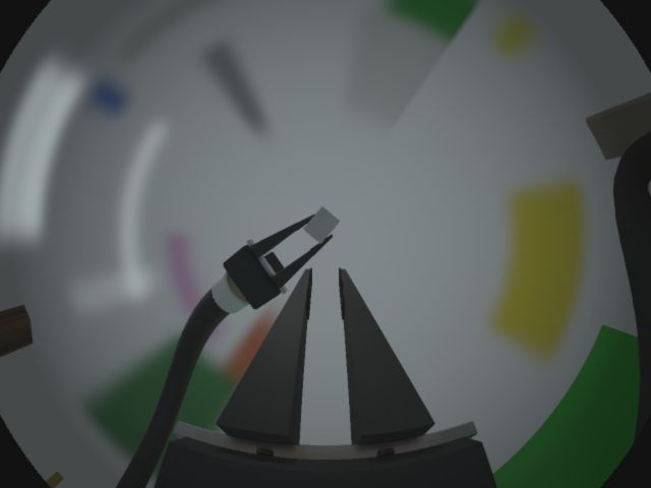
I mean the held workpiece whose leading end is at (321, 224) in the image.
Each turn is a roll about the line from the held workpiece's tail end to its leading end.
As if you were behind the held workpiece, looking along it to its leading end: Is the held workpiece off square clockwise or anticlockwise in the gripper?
clockwise

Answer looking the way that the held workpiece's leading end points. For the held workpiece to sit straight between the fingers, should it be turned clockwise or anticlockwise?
anticlockwise

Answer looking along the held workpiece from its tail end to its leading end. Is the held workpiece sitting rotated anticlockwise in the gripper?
no
